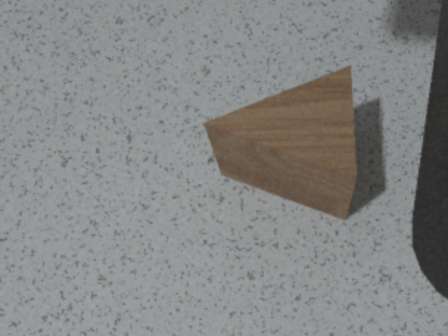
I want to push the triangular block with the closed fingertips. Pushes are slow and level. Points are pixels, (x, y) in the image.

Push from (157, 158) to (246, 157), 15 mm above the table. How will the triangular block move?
It slides along with almost no turn.

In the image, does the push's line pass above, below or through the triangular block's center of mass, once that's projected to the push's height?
Through it

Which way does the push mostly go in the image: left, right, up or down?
right
